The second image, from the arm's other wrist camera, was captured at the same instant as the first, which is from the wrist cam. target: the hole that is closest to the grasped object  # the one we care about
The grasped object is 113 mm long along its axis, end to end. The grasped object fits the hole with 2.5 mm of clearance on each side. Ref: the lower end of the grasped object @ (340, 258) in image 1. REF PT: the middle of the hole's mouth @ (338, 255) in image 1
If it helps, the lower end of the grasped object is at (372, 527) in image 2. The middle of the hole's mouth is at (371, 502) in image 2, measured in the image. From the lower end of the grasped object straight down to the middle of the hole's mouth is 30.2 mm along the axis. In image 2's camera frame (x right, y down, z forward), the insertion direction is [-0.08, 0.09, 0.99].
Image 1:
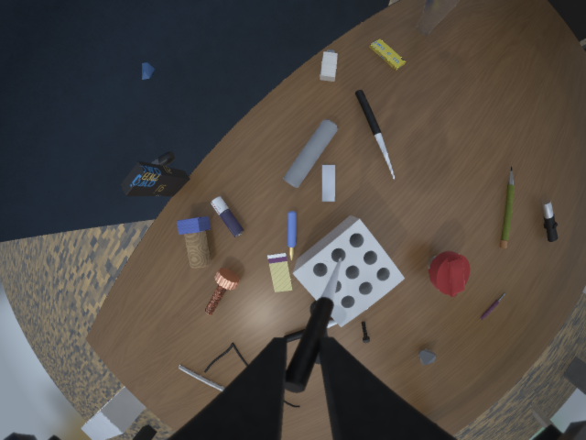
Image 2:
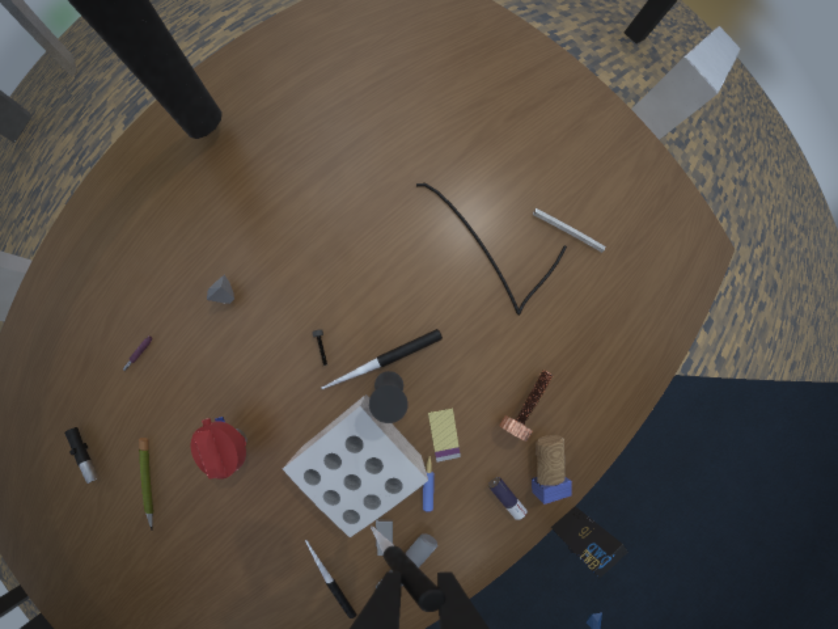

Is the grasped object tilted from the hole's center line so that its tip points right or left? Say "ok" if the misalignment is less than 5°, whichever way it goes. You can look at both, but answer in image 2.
left
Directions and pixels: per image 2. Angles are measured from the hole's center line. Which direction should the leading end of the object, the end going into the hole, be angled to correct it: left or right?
right
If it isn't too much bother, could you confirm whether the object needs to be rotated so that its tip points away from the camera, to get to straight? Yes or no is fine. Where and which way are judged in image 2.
No
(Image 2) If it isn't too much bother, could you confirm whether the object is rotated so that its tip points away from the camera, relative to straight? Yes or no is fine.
Yes
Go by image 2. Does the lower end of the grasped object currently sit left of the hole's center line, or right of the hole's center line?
right
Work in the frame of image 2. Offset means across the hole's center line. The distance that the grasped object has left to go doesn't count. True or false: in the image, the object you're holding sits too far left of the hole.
False
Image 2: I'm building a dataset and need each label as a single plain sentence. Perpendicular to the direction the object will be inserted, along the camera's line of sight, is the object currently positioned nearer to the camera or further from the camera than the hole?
It is positioned further from the camera.
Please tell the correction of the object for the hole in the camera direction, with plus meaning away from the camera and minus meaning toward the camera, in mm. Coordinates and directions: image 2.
-4 mm
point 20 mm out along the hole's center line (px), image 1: (340, 260)
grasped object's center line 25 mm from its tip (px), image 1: (335, 275)
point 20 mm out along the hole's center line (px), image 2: (370, 514)
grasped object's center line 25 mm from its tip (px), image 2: (380, 538)
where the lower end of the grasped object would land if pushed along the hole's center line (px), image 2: (373, 507)
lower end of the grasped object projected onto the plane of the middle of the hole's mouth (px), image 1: (337, 250)
